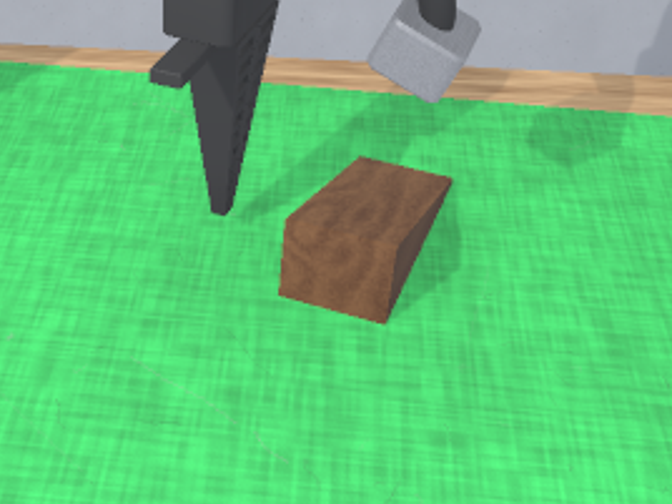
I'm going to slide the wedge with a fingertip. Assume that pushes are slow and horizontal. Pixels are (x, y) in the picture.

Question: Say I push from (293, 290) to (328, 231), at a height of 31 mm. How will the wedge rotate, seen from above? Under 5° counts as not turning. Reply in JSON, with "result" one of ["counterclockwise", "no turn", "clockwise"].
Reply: {"result": "no turn"}
